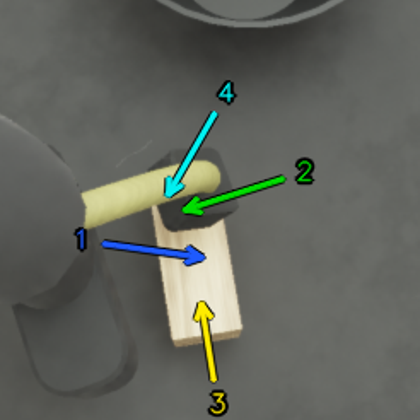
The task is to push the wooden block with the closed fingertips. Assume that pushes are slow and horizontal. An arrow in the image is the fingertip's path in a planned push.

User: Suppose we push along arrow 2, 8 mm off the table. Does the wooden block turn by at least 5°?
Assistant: Yes.
